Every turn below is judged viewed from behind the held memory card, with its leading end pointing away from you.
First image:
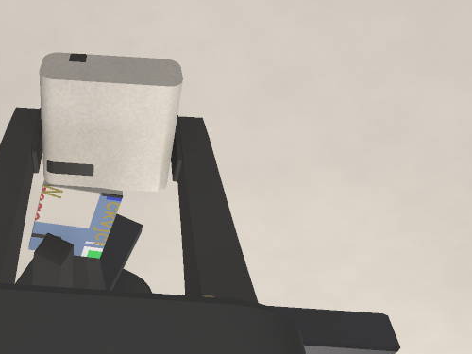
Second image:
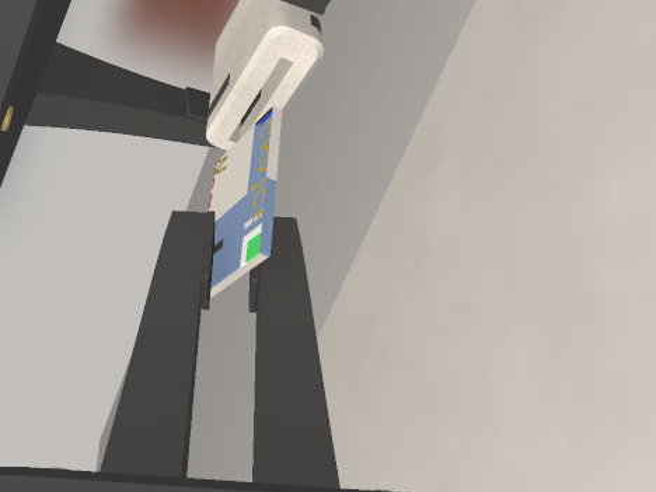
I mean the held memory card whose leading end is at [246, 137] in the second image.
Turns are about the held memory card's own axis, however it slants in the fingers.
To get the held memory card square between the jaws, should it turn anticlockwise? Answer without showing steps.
yes
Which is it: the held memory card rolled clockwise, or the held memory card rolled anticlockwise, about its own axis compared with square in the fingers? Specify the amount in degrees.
clockwise, 27.5 degrees
